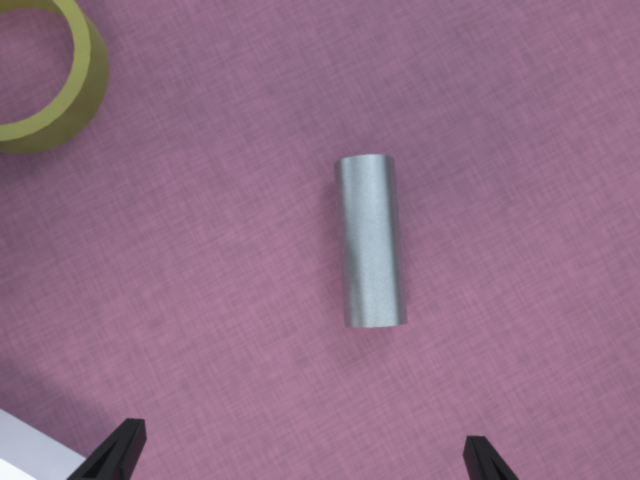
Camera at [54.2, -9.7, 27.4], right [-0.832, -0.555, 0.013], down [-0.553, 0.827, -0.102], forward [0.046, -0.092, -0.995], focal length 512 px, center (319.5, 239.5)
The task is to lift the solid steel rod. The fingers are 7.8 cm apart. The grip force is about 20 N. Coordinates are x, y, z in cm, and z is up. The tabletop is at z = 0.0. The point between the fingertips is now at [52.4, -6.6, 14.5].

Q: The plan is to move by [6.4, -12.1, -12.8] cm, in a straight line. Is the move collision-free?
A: Yes.

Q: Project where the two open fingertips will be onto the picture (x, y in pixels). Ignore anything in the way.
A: [262, 94] and [411, 102]

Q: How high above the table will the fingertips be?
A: 1.7 cm
